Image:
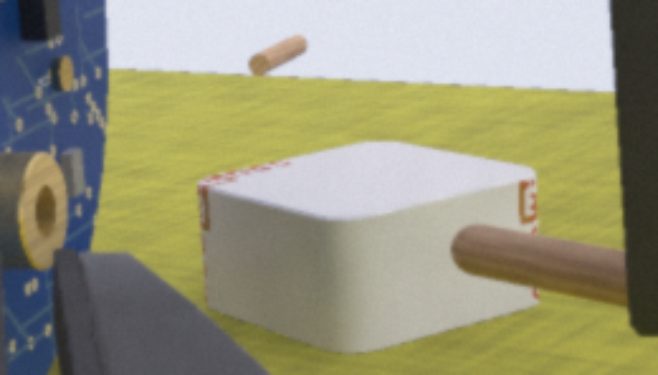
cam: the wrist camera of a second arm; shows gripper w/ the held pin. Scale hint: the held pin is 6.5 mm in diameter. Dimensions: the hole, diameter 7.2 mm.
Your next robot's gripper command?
Swing the held pin's rear end 9° up in the image and 17° farther from the camera, pivoting on its leading end. Shift the held pin 3.8 mm up in the image. Then guide it straight in.
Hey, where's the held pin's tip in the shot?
(454, 245)
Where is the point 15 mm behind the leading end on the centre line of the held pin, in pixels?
(568, 268)
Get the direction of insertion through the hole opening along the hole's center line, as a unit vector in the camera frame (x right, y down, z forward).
[-0.89, -0.01, 0.45]
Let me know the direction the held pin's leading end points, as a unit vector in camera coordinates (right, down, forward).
[-0.71, -0.17, 0.68]
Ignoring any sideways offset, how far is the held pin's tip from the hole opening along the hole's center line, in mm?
55.0 mm
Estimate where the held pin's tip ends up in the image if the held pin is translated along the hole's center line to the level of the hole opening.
(47, 239)
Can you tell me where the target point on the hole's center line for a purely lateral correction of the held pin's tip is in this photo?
(454, 214)
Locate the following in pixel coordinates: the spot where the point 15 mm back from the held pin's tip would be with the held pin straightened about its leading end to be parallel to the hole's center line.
(581, 247)
